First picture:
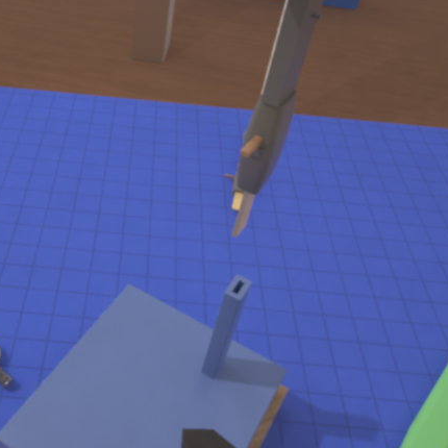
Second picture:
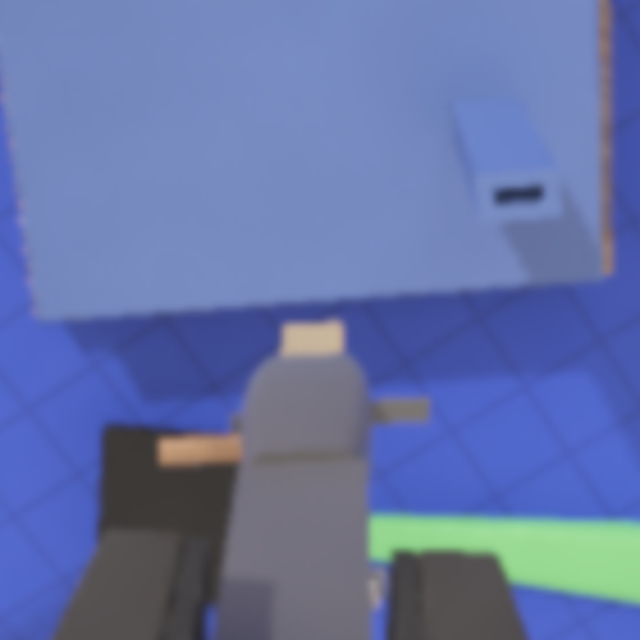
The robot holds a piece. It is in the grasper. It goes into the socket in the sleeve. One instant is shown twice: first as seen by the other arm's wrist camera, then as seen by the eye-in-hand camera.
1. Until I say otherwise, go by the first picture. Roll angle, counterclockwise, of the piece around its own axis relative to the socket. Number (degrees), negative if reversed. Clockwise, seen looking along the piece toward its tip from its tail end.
-1

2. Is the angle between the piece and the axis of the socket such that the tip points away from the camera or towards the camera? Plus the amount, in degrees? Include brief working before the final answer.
If it were straight, the piece would be seen about 48° from end-on
It's seen about 48° from end-on
Its tail end leans 48 - 48 = 0°
Final answer: 0 deg

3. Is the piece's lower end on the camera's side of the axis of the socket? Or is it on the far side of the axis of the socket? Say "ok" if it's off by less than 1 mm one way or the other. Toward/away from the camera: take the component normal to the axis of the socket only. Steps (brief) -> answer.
The first picture: tip at (238, 230), socket at (238, 287)
The second picture: tip at (313, 330), socket at (518, 195)
Let g be the gap along the axis, d the offset away from the first picture's camera, and s the offset to the right in the first picture
s ≈ -4.2 mm
In the first picture it looks 12.1 mm out along the axis: 0.67 g + 0.74 d + 0.01 s = 12.1
In the second picture it looks -20.4 mm across the axis (right is positive): 0.99 d - 0.14 s = -20.4
Solving: g = 41.5 mm, d = -21.2 mm
Final answer: camera's side
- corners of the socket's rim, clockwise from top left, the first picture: (239, 280), (245, 282), (237, 294), (231, 291)
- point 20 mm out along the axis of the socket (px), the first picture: (253, 241)
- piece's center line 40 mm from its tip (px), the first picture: (286, 67)
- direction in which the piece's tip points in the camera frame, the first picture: [-0.07, 0.70, 0.71]
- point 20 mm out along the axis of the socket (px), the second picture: (538, 241)
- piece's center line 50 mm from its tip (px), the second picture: (298, 583)
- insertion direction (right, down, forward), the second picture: [0.04, -0.39, 0.92]
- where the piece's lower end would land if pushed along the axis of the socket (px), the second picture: (320, 217)
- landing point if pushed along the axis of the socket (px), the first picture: (207, 336)

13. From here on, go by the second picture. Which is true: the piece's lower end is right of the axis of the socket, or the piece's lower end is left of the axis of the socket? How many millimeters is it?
left, 21.4 mm

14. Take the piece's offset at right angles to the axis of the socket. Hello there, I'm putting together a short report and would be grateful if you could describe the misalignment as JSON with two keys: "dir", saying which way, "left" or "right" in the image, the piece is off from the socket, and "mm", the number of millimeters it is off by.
{"dir": "left", "mm": 21.4}
